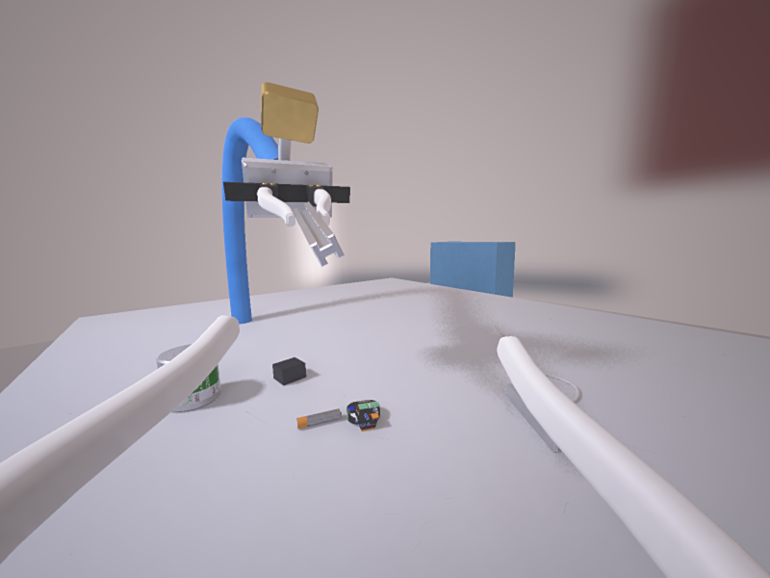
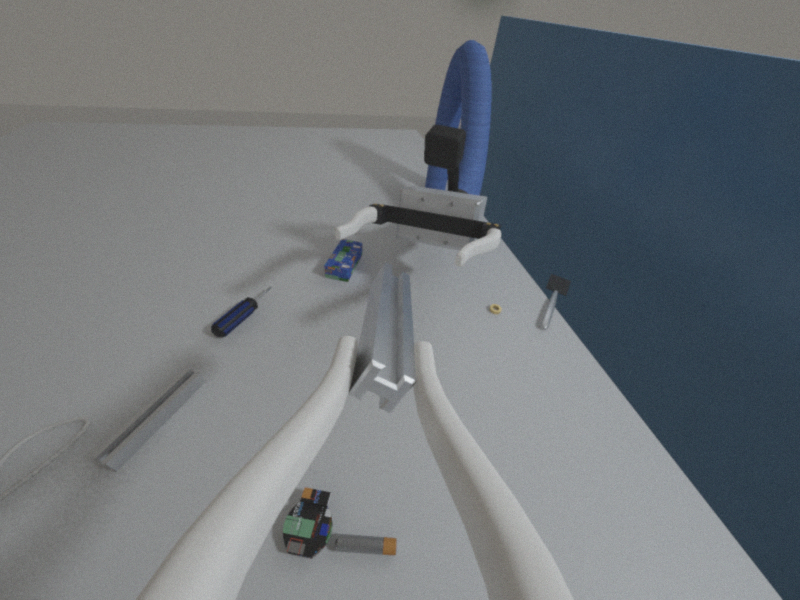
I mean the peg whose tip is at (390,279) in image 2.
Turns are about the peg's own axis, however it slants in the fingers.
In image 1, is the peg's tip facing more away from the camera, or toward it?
Toward

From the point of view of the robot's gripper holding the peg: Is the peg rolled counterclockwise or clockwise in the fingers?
Clockwise

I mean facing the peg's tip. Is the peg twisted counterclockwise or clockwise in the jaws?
Counterclockwise

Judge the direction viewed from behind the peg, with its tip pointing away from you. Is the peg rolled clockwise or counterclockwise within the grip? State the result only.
Clockwise
